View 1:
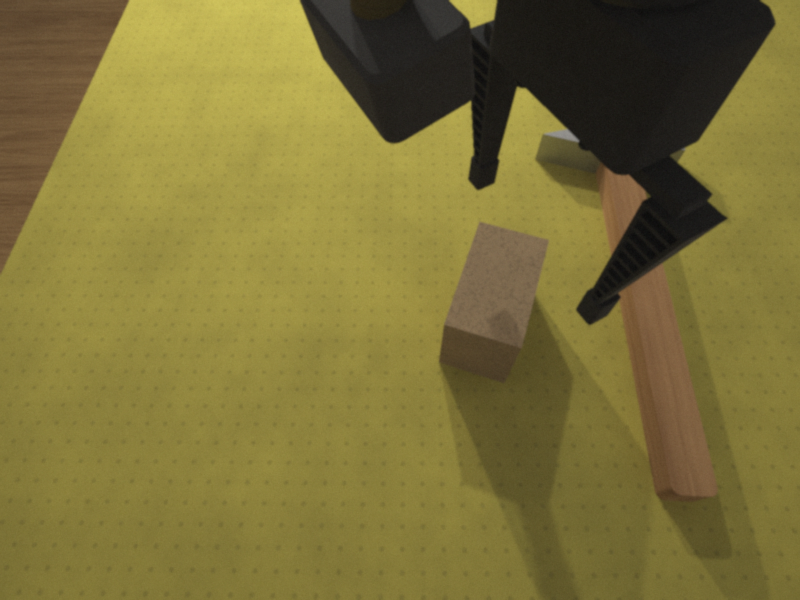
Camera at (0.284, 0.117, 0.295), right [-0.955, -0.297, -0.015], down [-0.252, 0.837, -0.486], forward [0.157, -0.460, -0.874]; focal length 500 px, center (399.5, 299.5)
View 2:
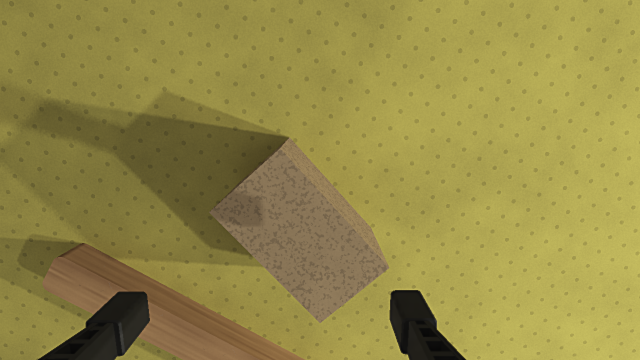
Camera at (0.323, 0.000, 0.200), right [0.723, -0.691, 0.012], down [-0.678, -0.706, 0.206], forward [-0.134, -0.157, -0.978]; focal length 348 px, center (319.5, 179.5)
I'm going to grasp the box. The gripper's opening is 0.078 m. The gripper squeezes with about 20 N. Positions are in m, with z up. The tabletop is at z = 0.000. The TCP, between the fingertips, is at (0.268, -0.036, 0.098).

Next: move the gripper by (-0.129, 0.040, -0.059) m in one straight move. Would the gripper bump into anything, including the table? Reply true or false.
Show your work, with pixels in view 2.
Path of the gripper's tip: (269, 306) to (56, 349)
Height above the table: 0.098 m to 0.038 m
Nothing is in the way.
Answer: false

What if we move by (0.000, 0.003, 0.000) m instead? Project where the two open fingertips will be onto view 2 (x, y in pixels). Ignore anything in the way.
(142, 301) and (384, 300)

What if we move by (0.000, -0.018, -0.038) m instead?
(220, 284) and (398, 283)

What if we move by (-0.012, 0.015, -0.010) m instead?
(108, 285) and (330, 284)

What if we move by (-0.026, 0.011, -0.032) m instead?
(125, 286) and (311, 285)

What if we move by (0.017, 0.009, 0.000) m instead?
(161, 254) and (409, 253)

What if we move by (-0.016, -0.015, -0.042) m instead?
(194, 297) and (366, 296)

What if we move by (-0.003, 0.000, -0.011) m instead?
(159, 293) and (377, 292)
